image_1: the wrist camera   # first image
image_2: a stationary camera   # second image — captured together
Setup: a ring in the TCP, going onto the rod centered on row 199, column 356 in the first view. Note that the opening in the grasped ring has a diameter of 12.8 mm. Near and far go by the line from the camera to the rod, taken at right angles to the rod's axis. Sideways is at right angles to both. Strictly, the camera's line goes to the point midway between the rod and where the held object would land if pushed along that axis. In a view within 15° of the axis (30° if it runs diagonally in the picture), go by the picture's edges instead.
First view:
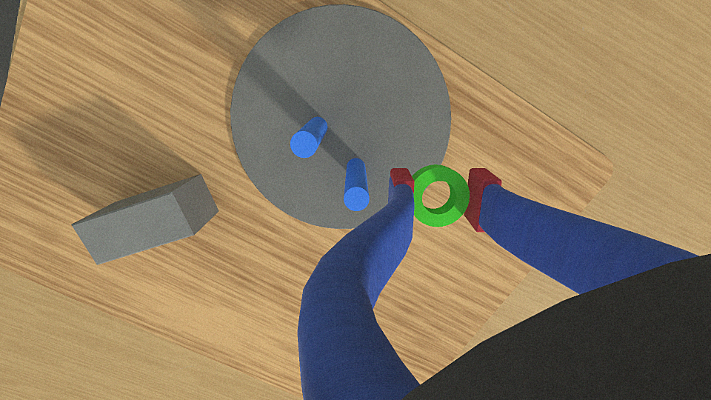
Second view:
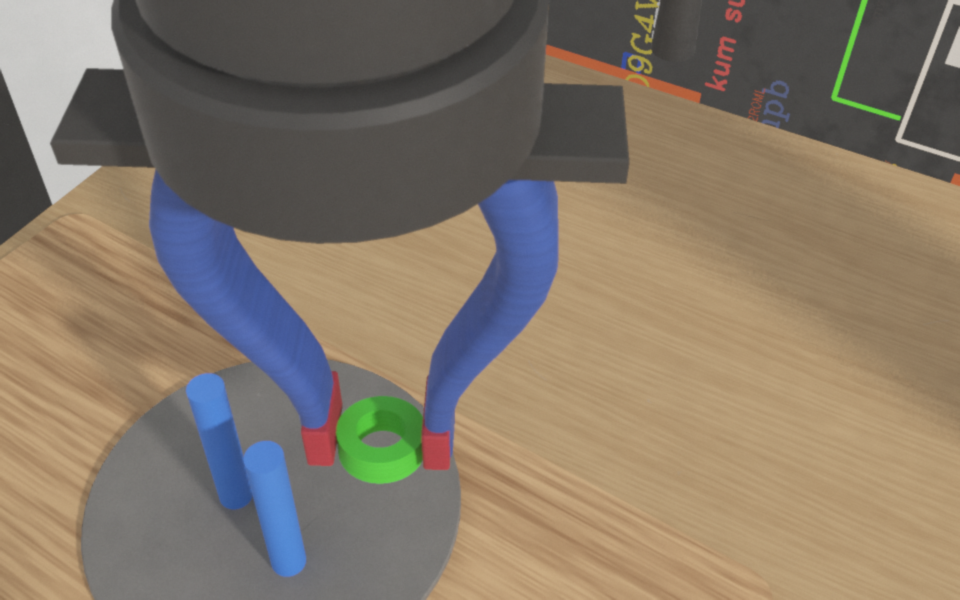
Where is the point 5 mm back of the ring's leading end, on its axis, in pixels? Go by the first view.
(437, 195)
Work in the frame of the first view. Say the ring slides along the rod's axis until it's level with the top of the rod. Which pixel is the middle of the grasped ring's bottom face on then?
(433, 192)
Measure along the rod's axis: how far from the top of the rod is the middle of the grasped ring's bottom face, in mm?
1.2 mm
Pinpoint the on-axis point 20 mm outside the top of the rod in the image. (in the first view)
(356, 217)
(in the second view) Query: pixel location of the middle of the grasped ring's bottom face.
(382, 449)
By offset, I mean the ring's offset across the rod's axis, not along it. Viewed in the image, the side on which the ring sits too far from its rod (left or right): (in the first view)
Right
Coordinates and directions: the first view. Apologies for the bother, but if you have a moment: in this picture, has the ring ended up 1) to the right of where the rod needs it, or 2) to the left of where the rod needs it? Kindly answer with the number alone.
1
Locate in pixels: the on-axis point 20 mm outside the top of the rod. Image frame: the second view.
(252, 410)
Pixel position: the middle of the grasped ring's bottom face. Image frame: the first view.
(434, 193)
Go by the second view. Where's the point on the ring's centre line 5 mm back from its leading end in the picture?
(381, 436)
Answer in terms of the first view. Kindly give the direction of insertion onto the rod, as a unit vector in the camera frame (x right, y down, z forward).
[0.00, -0.33, 0.95]
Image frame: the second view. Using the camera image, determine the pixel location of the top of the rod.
(263, 457)
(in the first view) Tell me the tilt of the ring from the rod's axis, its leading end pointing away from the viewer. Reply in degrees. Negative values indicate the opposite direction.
+4.8
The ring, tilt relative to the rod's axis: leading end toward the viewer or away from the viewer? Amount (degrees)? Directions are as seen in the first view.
4.8° away
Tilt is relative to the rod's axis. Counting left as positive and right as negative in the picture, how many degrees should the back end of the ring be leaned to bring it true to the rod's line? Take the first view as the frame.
2.4°
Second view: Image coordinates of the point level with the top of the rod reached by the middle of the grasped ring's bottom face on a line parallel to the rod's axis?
(382, 452)
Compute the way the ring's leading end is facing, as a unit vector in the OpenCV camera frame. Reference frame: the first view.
[-0.01, -0.24, 0.97]
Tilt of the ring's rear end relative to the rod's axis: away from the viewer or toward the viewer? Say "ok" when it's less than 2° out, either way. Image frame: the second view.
away
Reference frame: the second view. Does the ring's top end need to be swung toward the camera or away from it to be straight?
The top end needs to be swung toward the camera.
